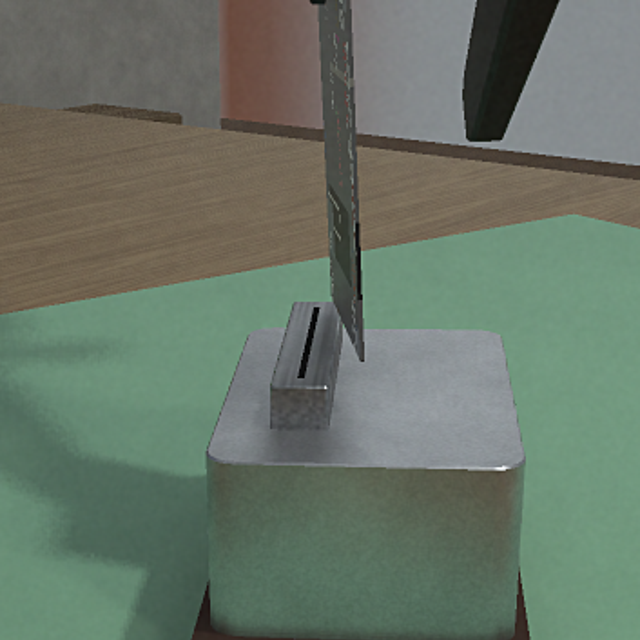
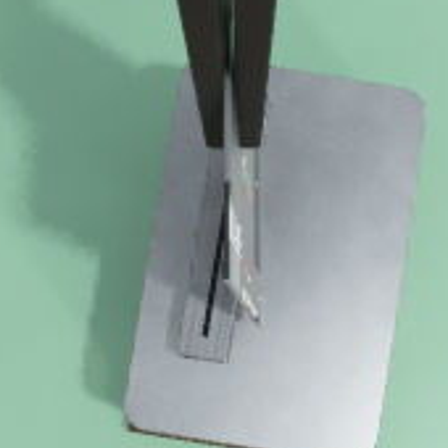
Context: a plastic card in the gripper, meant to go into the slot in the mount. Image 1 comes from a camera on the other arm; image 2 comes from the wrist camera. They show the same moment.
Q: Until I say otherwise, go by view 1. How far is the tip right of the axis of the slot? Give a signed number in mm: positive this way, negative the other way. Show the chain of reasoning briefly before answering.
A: Tip at (346,327), slot at (309,340)
Gap along the axis ≈ 2.0 mm
Pushed straight in, it lands at (346,336)
Its miss has a component of 37.2 px right
Scale that way ≈ 4.57 px/mm
Offset = 37.2 / 4.57 = 8.1 mm
Answer: 8.1

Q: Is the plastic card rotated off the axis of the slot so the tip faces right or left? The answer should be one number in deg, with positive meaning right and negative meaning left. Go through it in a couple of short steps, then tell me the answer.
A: Tip at (346,327)
50 mm back along its center line: (336,91)
If it were straight, that would be at (349,91)
The difference has a component of 12.8 px left
At about 4.86 px/mm, that's 12.8 / 4.86 = 2.6 mm
Its top leans asin(2.6 / 50) = 3° that way, so its tip points right
Answer: 3

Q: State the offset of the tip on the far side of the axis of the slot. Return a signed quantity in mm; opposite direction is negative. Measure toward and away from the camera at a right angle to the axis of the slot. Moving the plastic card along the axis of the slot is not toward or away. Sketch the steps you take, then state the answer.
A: Tip at (346,327), slot at (309,340)
Gap along the axis ≈ 2.0 mm
Pushed straight in, it lands at (346,336)
Its miss has a component of 3.5 px away from the camera
Scale that way ≈ 1.29 px/mm
Offset = 3.5 / 1.29 = 2.7 mm
Answer: 2.7

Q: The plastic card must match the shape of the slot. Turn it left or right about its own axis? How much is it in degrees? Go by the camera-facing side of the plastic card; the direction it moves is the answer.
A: Left, 9°

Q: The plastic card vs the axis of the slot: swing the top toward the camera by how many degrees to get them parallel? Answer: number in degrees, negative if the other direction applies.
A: 1

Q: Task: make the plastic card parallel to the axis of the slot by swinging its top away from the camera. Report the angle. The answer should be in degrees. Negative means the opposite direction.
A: -1
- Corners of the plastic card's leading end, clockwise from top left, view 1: (332,299), (335,299), (363,360), (359,360)
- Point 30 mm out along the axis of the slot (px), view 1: (309,202)
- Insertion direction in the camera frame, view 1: [0.02, 0.92, 0.40]
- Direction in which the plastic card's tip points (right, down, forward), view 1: [0.07, 0.92, 0.38]
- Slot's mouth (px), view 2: (223,220)
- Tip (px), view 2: (260,211)
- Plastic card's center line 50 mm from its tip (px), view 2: (244,157)
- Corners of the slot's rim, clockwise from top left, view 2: (239,111), (245,112), (208,333), (202,332)
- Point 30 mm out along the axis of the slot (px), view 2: (217,195)
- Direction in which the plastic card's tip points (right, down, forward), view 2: [0.05, 0.01, 1.00]
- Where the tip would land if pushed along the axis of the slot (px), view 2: (260,212)

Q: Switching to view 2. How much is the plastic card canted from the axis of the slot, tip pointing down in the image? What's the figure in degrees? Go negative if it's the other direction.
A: 1

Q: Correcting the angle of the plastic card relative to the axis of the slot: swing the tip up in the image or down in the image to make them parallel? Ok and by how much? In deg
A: Up, 1°

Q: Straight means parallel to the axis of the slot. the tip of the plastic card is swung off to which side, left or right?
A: right

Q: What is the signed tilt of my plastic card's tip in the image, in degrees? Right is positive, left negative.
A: 3°
